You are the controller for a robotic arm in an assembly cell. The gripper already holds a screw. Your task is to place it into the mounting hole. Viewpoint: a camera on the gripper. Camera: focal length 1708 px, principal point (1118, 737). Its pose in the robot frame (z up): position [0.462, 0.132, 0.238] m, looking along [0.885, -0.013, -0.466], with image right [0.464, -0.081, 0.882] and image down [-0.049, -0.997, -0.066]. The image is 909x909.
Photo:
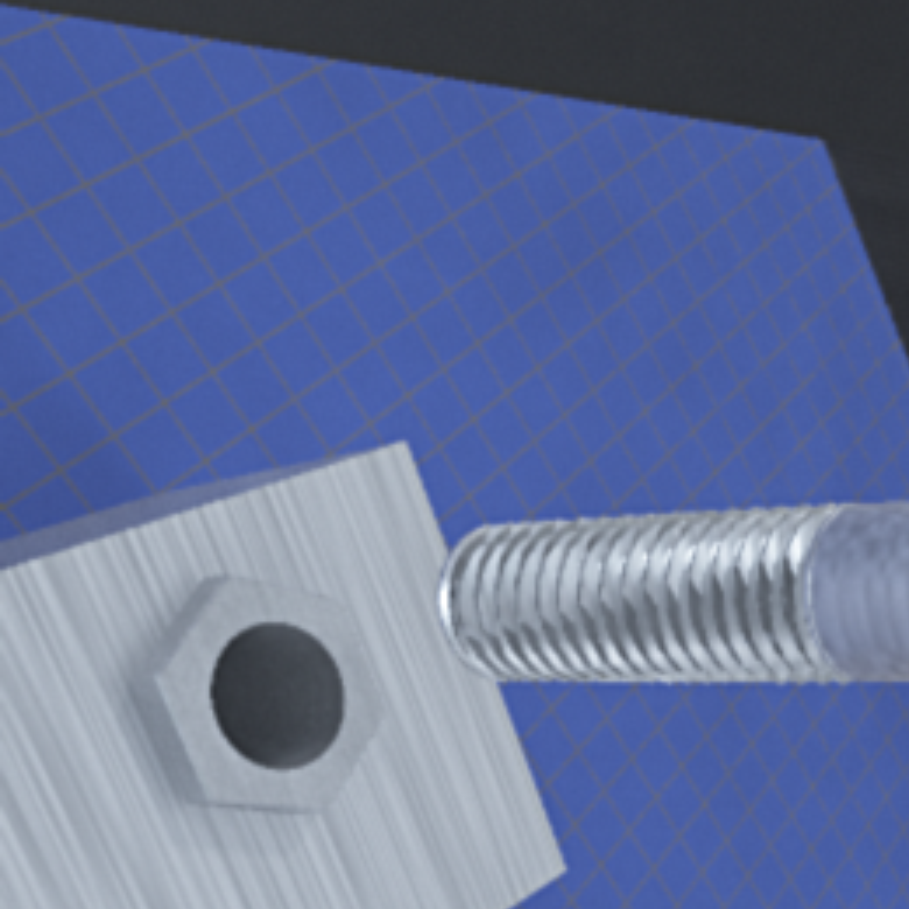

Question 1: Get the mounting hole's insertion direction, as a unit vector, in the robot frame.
[0.00, 0.00, -1.00]
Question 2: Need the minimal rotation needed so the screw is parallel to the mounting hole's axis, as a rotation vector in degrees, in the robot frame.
[-5, -1, 0]
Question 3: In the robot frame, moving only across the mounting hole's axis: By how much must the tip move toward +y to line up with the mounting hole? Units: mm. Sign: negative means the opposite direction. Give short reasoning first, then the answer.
Move toward the bottom of the picture ≈ 6.9 mm, along [0.10, -0.99, 0.00]
Move away from the viewer ≈ 9.1 mm, along [0.99, 0.10, 0.00]
y: 6.9 × -0.99 + 9.1 × 0.1 = -5.9 mm
Answer: -5.9
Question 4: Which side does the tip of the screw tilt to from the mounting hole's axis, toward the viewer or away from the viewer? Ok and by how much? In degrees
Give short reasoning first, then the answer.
If it were straight, the screw would be seen about 43° from end-on
It's seen about 44° from end-on
Its tail end leans 44 - 43 = 1° away from the viewer, so its tip points toward the viewer
Answer: Toward, 1°
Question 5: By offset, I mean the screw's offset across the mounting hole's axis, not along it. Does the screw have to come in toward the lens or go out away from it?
out
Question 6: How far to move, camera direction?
9.1 mm away from the camera.
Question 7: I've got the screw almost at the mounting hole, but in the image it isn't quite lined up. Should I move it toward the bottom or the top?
bottom
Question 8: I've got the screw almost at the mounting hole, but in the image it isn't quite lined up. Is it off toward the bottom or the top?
top
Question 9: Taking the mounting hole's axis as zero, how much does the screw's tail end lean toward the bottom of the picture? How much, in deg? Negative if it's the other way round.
+5
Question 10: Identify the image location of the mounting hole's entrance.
(280, 696)
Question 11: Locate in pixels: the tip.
(496, 603)
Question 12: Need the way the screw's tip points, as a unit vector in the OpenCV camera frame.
[-0.89, -0.02, 0.45]
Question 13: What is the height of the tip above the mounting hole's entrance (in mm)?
47.1 mm
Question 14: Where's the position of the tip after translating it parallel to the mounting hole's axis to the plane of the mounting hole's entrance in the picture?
(198, 646)
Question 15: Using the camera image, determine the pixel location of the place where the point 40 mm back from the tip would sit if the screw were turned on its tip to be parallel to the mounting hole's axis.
(818, 556)
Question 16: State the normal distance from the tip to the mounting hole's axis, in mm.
11.4 mm
